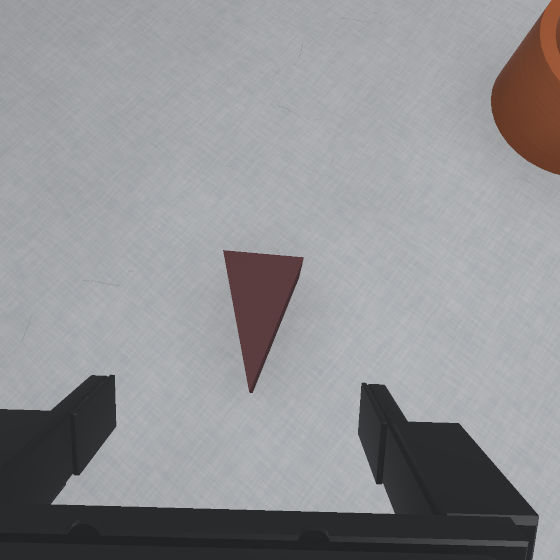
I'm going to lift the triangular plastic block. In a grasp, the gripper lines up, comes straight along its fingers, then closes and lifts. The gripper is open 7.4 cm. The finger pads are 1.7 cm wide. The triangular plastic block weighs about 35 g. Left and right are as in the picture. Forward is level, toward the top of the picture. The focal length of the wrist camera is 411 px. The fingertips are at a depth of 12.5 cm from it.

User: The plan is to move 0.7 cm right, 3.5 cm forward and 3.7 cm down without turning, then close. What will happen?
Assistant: A finger catches its edge, and pushes it aside.
